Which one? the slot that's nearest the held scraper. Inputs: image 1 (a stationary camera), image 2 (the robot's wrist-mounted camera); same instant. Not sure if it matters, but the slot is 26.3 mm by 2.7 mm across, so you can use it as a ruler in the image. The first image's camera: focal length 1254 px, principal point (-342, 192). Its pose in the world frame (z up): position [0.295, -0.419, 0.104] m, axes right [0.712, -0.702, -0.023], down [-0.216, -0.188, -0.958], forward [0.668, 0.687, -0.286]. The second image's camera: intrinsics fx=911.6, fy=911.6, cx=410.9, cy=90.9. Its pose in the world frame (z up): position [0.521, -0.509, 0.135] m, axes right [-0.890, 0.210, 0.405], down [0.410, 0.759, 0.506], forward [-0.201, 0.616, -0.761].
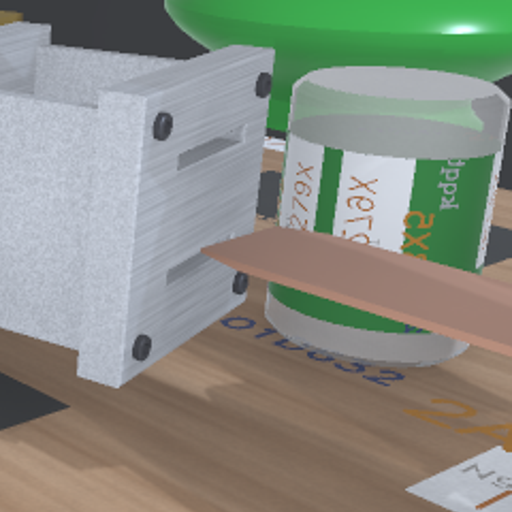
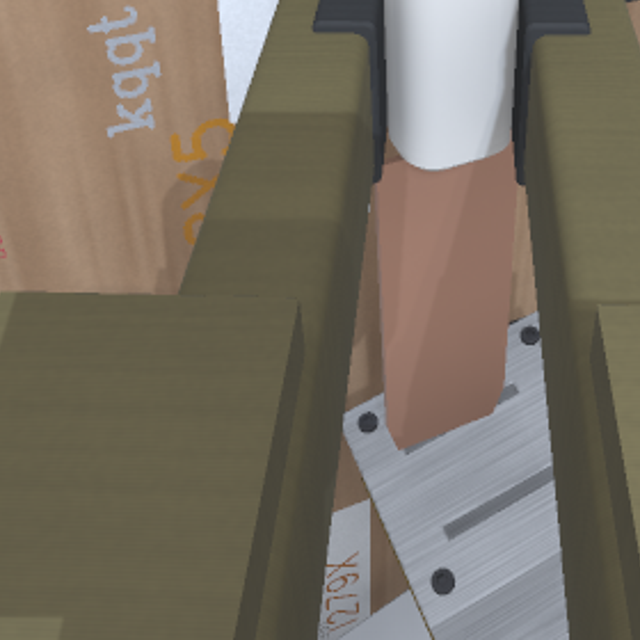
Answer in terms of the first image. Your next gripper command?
Swing the held scraper's rear end 4.3 deg toward the top of the picture and 11.8 deg further from the camera, pivoting on its tip. Move the held scraper 4.9 mm toward the bottom of the picture and 3.0 mm nearer to the camera. Then guide it straight in.

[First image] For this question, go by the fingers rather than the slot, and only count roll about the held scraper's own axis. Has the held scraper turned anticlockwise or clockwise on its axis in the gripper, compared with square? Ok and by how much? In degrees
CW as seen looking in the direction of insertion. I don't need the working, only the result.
anticlockwise, 25.9 deg
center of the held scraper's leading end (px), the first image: (239, 238)
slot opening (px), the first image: (201, 260)
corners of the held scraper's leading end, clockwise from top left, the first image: (201, 247), (275, 226), (274, 229), (201, 251)
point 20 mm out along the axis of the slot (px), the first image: (326, 288)
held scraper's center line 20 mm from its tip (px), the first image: (355, 272)
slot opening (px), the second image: (460, 416)
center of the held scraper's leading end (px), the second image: (445, 430)
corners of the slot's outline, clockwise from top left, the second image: (401, 442), (512, 381), (518, 391), (406, 453)
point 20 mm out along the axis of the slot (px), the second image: (442, 360)
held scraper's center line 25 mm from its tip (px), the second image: (446, 346)
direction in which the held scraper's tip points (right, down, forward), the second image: [0.01, 0.83, 0.56]
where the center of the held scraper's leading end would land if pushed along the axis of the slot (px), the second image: (449, 441)
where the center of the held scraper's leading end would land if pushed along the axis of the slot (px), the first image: (214, 233)

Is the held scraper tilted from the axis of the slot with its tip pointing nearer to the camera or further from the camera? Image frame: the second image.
nearer
